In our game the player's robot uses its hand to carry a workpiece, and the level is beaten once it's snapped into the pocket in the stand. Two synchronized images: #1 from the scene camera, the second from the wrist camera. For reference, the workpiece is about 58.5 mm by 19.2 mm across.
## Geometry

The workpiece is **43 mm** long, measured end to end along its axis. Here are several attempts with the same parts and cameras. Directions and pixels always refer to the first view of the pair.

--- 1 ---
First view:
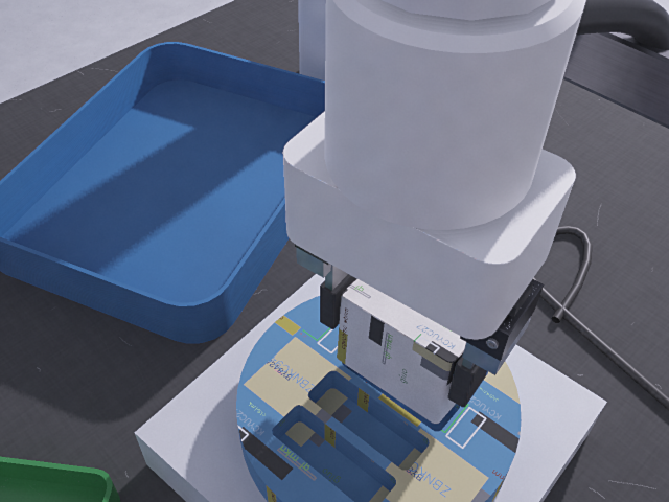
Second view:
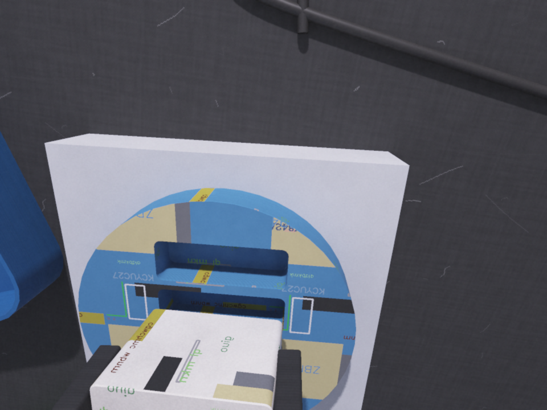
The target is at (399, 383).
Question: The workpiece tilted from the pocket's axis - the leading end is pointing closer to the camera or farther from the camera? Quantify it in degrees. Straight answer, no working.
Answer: closer, 6 degrees
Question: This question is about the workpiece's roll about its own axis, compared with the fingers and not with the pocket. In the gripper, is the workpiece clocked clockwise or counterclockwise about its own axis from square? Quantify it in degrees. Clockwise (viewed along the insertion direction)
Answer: clockwise, 4 degrees
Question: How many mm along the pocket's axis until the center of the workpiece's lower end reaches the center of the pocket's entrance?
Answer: 9 mm

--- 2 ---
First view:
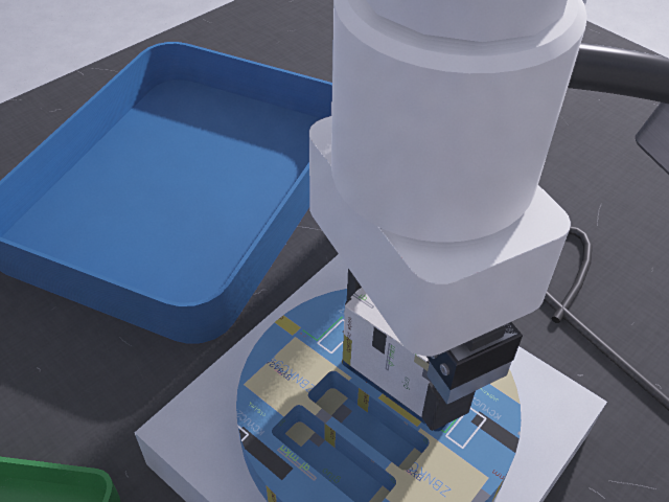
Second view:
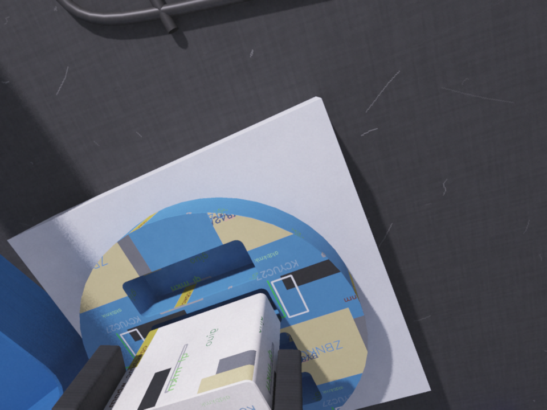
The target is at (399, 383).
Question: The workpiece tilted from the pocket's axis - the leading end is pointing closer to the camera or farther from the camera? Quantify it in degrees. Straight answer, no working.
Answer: 0 degrees
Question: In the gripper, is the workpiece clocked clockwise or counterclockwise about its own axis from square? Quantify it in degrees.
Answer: counterclockwise, 22 degrees
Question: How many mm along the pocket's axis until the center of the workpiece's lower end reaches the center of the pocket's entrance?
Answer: 3 mm

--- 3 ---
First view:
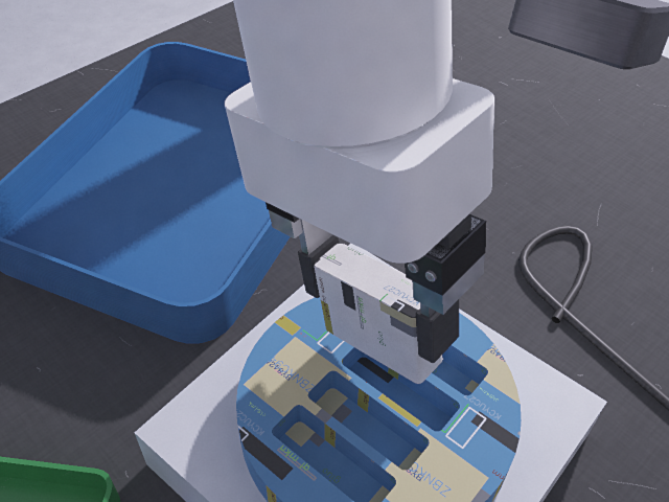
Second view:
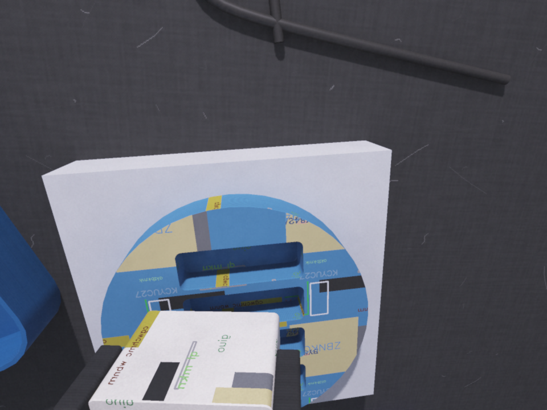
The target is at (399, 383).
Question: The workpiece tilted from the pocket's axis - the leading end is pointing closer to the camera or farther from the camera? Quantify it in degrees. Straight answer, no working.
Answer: closer, 6 degrees
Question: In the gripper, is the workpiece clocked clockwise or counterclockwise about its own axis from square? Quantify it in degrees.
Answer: 0 degrees
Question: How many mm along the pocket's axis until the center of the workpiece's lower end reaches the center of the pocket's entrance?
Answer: 15 mm

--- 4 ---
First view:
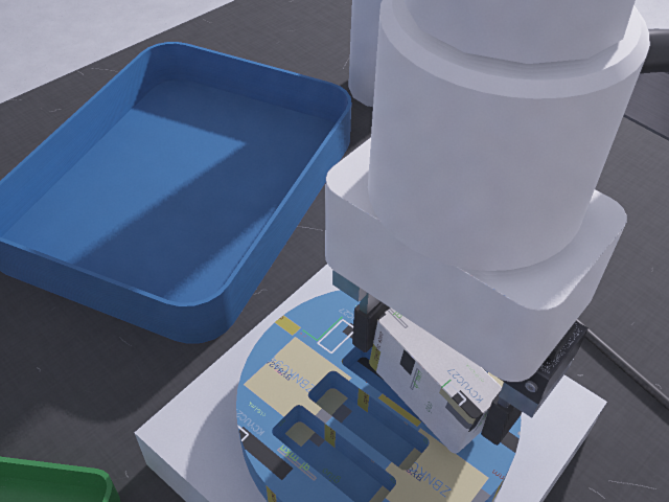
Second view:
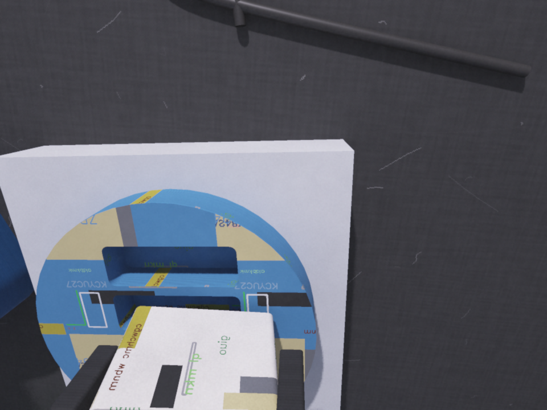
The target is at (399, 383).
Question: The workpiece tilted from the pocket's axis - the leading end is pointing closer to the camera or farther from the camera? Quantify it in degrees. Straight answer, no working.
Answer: farther, 8 degrees
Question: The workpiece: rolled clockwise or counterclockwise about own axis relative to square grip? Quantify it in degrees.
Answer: clockwise, 9 degrees
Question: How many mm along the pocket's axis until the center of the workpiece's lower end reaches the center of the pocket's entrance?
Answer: 6 mm

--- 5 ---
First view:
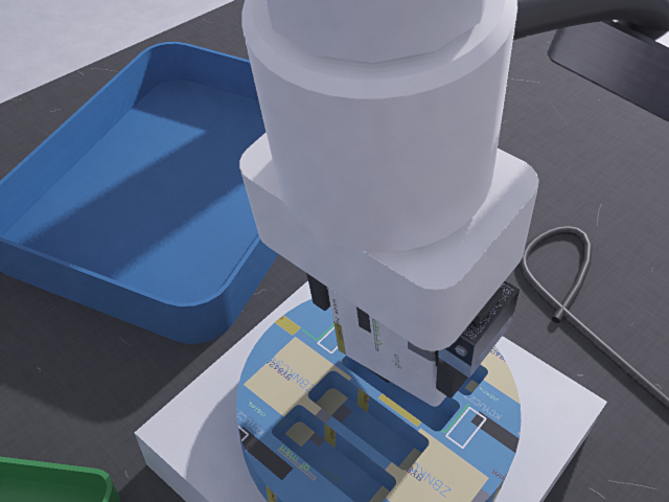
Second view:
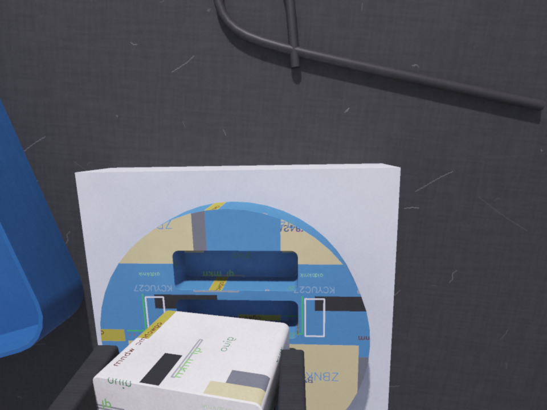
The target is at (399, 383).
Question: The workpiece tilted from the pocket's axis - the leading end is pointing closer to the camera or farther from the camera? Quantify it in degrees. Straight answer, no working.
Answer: closer, 4 degrees
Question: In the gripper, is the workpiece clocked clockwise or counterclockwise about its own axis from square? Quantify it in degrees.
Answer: 0 degrees
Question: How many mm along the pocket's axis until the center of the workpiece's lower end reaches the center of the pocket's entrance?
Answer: 13 mm

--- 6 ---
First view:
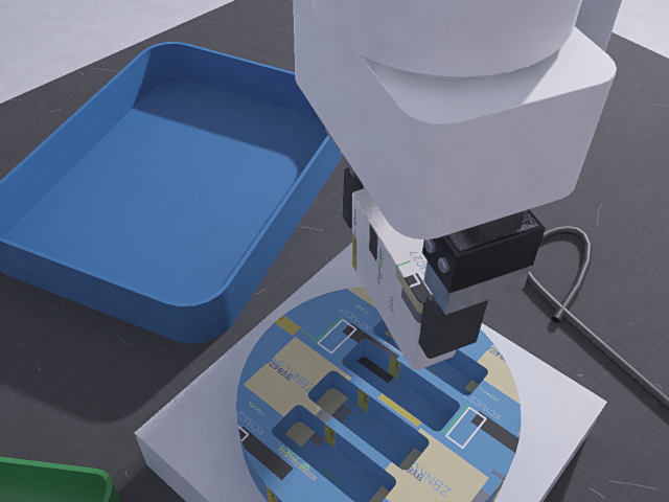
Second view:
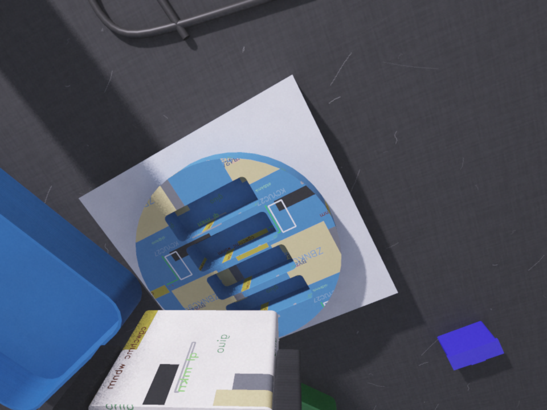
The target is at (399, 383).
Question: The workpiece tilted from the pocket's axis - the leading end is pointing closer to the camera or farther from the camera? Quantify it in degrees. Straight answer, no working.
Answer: farther, 2 degrees
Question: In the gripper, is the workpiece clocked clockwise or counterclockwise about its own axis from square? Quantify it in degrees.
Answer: 0 degrees
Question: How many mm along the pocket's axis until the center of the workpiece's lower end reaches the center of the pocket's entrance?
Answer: 68 mm
